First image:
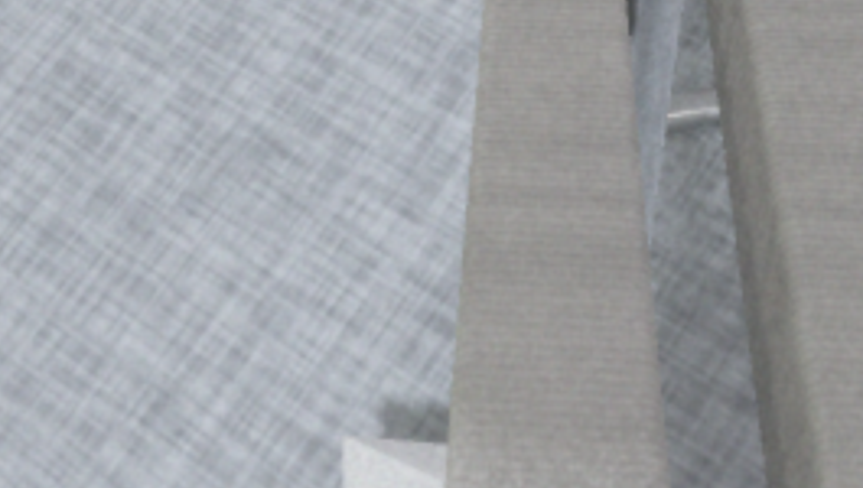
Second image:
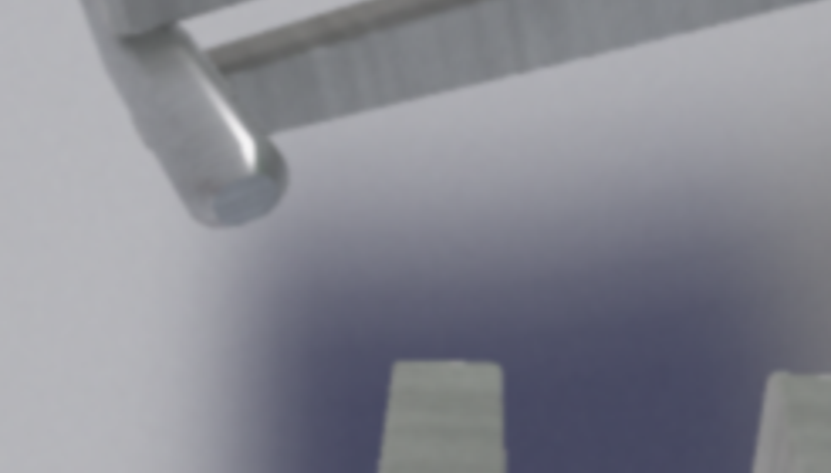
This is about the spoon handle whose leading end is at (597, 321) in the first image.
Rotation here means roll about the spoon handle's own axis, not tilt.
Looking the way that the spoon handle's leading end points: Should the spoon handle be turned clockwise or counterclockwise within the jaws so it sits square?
counterclockwise
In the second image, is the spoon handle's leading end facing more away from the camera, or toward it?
toward
